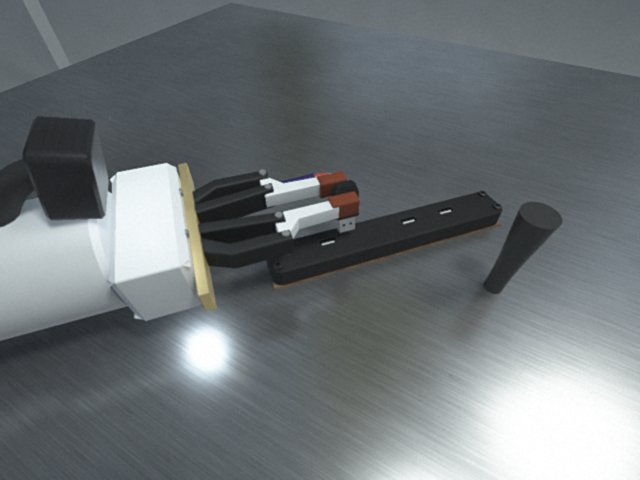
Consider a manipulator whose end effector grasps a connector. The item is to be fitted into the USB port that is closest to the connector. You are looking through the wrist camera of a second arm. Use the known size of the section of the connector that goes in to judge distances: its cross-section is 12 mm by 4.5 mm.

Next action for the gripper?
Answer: Swing the connector's back end 4° to the right and 9° toward the viewer, pivoting on its tip. Move the connector 13.2 mm to the left and 5.0 mm toward the viewer. Then guide it straight in.

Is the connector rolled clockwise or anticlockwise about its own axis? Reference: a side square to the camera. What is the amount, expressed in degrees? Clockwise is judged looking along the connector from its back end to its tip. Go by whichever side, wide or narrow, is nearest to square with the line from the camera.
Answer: Anticlockwise, 22°

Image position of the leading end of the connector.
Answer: (346, 229)

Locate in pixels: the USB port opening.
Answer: (327, 241)

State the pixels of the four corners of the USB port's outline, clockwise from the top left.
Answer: (318, 241), (334, 236), (337, 241), (320, 245)

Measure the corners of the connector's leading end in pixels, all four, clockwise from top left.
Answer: (337, 229), (352, 226), (355, 229), (339, 233)

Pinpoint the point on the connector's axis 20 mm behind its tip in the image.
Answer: (345, 205)

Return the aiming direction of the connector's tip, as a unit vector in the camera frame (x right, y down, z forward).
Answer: [0.07, 0.82, 0.57]

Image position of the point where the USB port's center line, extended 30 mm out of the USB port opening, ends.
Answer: (327, 209)

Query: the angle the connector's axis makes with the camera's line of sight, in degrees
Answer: 57°

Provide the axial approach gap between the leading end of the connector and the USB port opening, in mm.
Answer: 7.5 mm

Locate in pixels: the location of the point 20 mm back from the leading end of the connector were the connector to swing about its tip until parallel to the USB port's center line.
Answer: (347, 207)

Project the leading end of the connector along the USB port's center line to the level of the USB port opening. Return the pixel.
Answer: (346, 237)

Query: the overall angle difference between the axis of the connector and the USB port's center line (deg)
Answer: 10°
